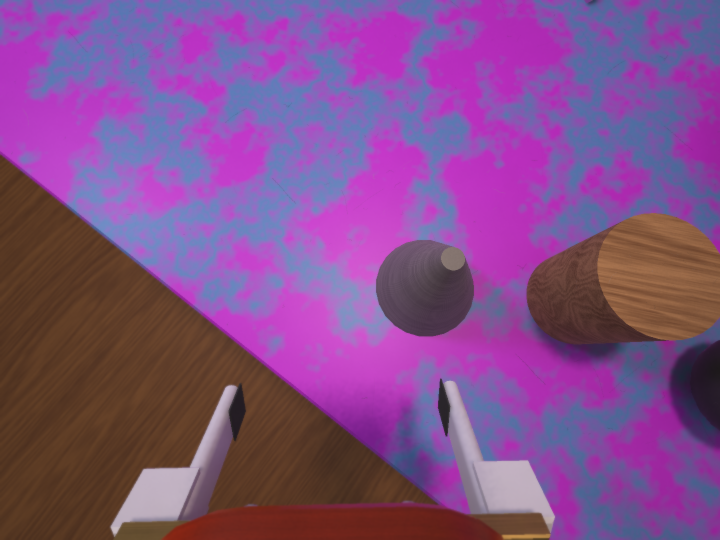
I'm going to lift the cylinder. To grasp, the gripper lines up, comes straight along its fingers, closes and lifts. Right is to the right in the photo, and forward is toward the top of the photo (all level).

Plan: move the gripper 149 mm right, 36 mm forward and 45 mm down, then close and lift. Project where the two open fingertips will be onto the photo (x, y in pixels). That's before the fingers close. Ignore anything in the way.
(566, 313) and (710, 310)

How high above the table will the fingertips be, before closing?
63 mm

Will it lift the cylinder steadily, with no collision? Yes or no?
Yes
